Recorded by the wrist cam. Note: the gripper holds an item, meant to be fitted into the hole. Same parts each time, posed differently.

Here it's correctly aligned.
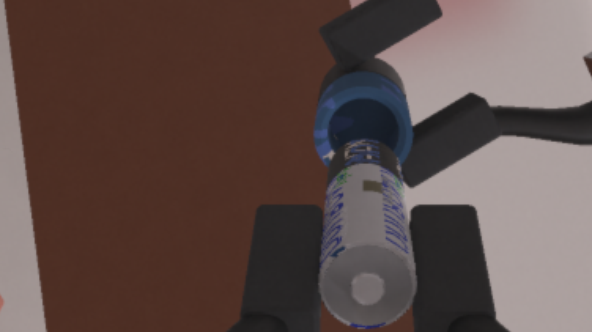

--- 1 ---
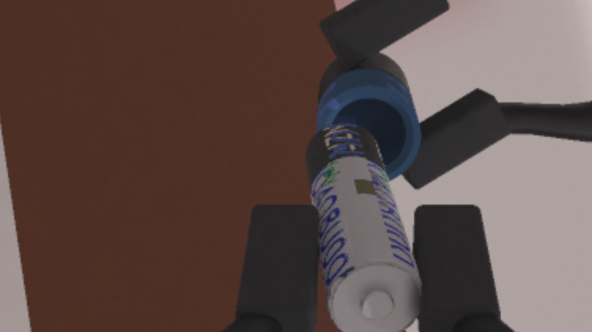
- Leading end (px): [342, 156]
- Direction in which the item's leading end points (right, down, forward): [-0.12, -0.49, 0.87]

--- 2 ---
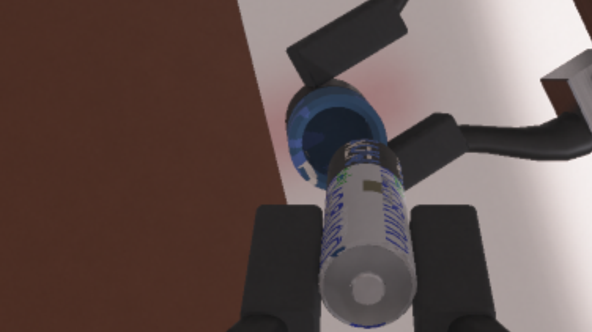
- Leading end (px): [364, 173]
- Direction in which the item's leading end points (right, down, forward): [-0.01, -0.37, 0.93]

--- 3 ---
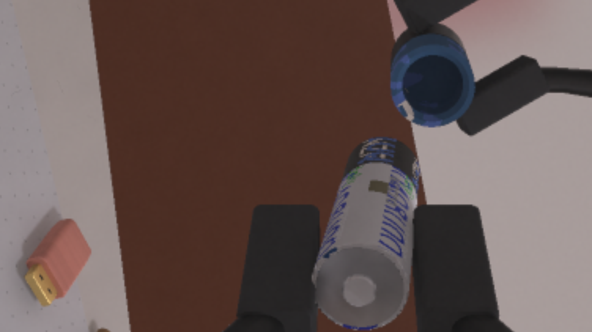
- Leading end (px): [382, 171]
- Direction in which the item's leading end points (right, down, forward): [0.09, -0.39, 0.92]

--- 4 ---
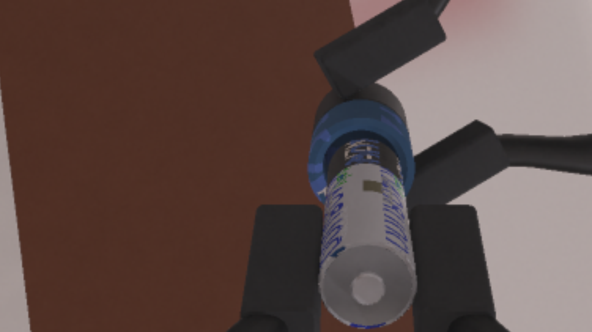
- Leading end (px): [364, 173]
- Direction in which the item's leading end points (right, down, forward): [-0.01, -0.37, 0.93]

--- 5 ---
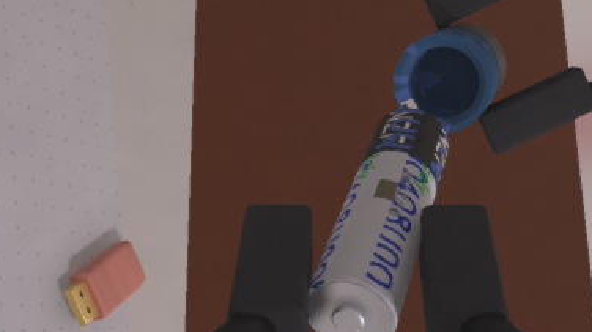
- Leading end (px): [411, 139]
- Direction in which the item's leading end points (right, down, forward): [0.23, -0.59, 0.78]

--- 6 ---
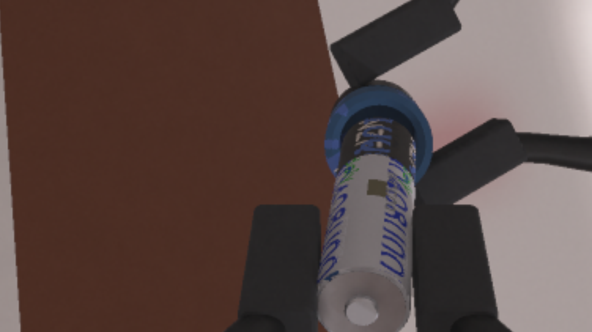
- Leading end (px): [378, 150]
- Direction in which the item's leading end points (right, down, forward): [0.07, -0.52, 0.85]

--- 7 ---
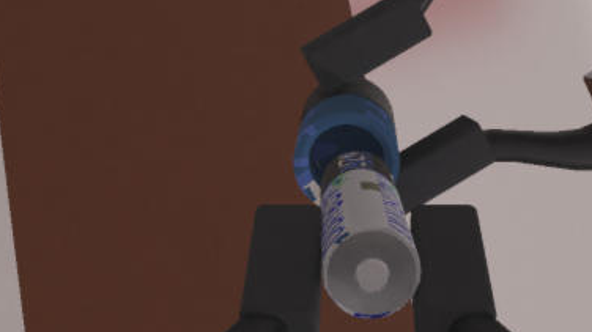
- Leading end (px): [357, 186]
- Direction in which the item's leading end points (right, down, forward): [-0.05, -0.28, 0.96]
